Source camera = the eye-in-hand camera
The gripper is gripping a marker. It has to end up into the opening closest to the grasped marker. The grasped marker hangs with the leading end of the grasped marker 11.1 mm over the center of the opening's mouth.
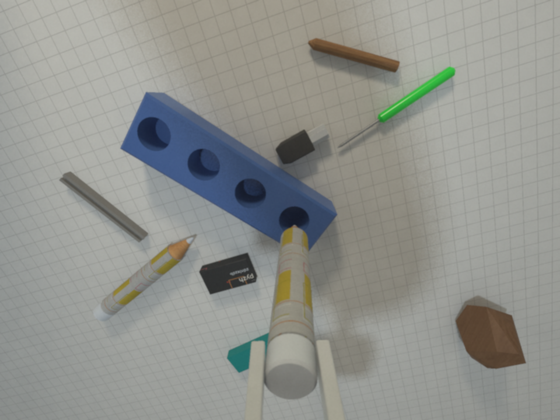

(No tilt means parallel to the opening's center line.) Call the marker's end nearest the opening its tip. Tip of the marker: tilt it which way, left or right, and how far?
2° to the left
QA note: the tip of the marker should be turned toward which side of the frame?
Left
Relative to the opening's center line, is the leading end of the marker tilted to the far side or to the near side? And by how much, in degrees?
1° to the far side
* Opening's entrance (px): (294, 220)
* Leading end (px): (294, 226)
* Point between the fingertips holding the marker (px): (290, 347)
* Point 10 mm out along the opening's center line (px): (294, 225)
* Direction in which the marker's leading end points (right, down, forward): [0.05, -0.34, 0.94]
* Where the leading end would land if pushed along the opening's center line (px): (294, 220)
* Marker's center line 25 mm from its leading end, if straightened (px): (295, 240)
